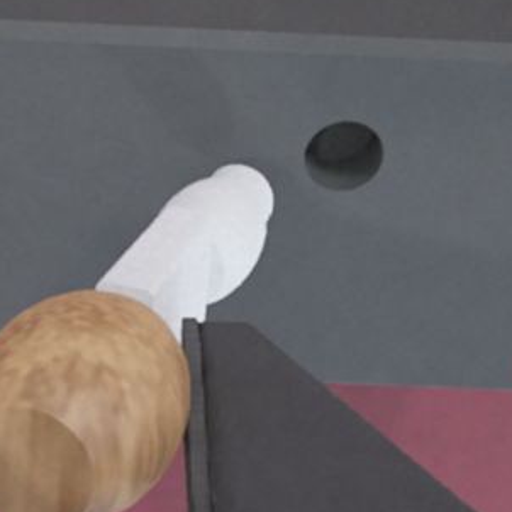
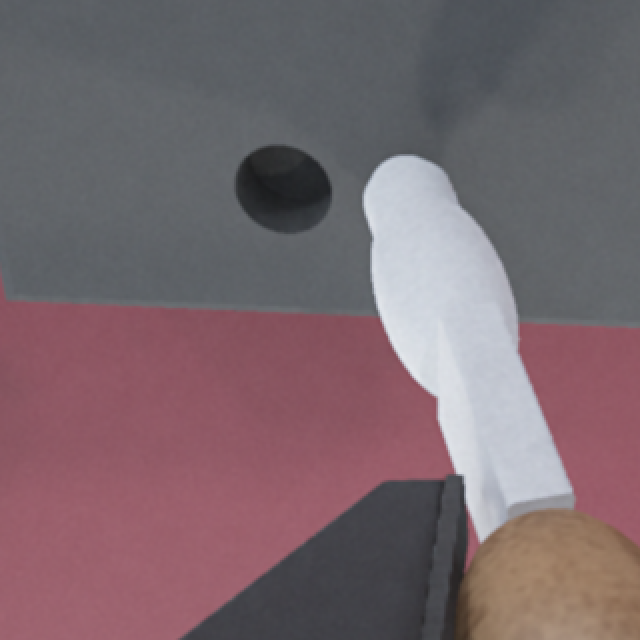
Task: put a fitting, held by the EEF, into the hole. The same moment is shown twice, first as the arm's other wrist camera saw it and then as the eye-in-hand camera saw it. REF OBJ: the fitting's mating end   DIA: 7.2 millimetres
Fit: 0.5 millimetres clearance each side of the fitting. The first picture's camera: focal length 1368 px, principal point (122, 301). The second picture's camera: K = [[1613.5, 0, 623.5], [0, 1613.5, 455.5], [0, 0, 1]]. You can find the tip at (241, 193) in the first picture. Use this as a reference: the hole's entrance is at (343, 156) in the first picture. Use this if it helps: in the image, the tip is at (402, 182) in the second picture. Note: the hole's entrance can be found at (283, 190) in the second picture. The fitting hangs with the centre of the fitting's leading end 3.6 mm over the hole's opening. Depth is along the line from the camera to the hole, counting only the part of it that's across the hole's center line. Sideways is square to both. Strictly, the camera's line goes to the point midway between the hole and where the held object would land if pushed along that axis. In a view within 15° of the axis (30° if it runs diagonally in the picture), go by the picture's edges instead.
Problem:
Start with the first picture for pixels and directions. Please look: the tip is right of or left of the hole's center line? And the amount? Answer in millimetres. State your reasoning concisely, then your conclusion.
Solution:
Tip at (241, 193), hole at (343, 156)
Gap along the axis ≈ 3.6 mm
Pushed straight in, it lands at (239, 176)
Its miss has a component of 106.1 px left
Scale that way ≈ 9.7 px/mm
Offset = 106.1 / 9.7 = 10.9 mm
Answer: 10.9 mm left
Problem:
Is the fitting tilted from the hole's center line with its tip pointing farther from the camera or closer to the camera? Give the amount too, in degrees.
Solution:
16° farther
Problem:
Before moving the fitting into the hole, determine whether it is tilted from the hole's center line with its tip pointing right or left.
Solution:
right
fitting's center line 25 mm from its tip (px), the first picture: (176, 278)
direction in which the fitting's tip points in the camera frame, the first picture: [0.30, -0.36, 0.88]
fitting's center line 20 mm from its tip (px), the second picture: (460, 342)
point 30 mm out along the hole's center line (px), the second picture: (208, 378)
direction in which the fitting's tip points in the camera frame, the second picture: [-0.30, -0.70, 0.65]
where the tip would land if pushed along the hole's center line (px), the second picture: (407, 164)
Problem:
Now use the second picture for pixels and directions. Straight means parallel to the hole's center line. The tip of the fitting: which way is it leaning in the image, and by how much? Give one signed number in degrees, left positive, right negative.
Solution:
21°
